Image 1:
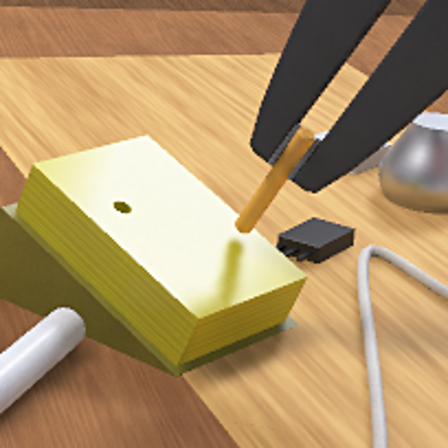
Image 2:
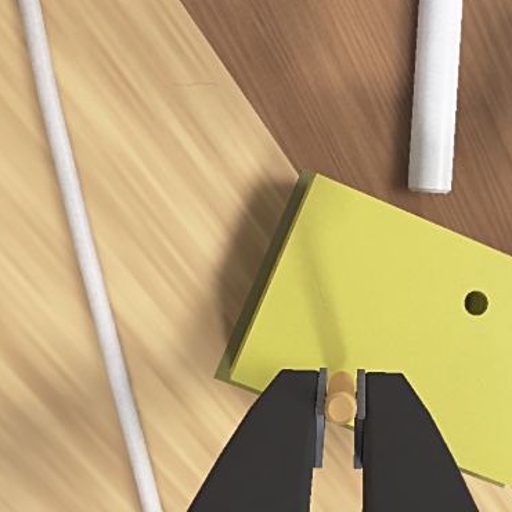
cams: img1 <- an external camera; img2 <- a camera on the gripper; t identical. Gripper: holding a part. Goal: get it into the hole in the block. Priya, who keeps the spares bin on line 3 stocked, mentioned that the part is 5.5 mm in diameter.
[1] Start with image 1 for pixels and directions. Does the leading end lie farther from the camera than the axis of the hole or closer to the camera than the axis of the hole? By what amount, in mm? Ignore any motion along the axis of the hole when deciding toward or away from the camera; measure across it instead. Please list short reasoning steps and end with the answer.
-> Image 1: leading end at (241, 228), hole at (122, 207)
Image 2: leading end at (341, 384), hole at (476, 303)
Let g be the gap along the axis, d the offset away from image 1's camera, and s the offset to the right in image 1
s ≈ 34.2 mm
In image 1 it looks 7.5 mm out along the axis: 0.84 g + 0.54 d - 0.02 s = 7.5
In image 2 it looks 19.8 mm across the axis (down is positive): 0.97 d + 0.25 s = 19.8
Solving: g = 2.3 mm, d = 11.6 mm
Answer: 11.6 mm farther
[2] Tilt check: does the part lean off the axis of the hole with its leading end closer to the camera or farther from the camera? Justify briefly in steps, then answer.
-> Leading end at (241, 228)
30 mm back along its center line: (291, 156)
If it were straight, that would be at (279, 147)
The difference has a component of 2.2 px closer to the camera
At about 1.7 px/mm, that's 2.2 / 1.7 = 1.3 mm
Its tail end leans asin(1.3 / 30) = 2° that way, so its leading end points farther from the camera
Answer: Farther
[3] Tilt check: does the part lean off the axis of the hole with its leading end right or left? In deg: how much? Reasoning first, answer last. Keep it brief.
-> Leading end at (241, 228)
30 mm back along its center line: (291, 156)
If it were straight, that would be at (279, 147)
The difference has a component of 14.7 px right
At about 3.53 px/mm, that's 14.7 / 3.53 = 4.2 mm
Its tail end leans asin(4.2 / 30) = 8° that way, so its leading end points left
Answer: 8 degrees left
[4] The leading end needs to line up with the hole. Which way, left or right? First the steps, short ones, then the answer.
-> Leading end at (241, 228), hole at (122, 207)
Gap along the axis ≈ 2.4 mm
Pushed straight in, it lands at (238, 235)
Its miss has a component of 117.5 px right
Scale that way ≈ 3.44 px/mm
Offset = 117.5 / 3.44 = 34.2 mm
Answer: Left
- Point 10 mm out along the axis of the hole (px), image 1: (133, 179)
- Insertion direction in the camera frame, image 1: [-0.35, 0.78, 0.52]
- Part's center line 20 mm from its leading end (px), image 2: (341, 395)
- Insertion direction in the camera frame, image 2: [-0.21, 0.13, 0.97]
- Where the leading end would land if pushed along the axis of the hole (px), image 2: (340, 382)
